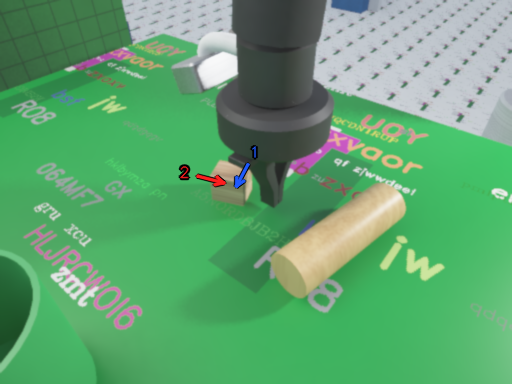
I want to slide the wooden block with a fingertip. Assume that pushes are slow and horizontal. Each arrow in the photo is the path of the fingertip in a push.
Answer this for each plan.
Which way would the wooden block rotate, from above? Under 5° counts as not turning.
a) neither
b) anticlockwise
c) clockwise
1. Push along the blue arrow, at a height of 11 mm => c
